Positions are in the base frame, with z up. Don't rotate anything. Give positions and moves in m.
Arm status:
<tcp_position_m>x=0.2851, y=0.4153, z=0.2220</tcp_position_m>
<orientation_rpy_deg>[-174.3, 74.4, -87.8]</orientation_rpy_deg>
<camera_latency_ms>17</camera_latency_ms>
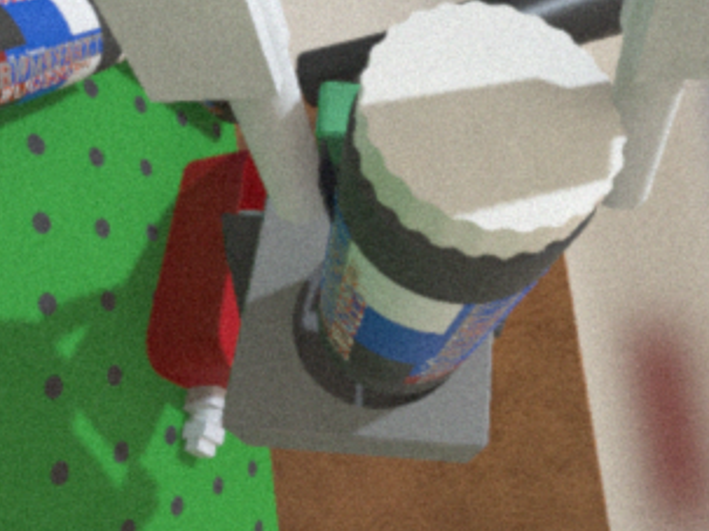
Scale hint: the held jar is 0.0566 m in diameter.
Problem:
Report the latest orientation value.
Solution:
[-174.3, 74.4, -87.8]
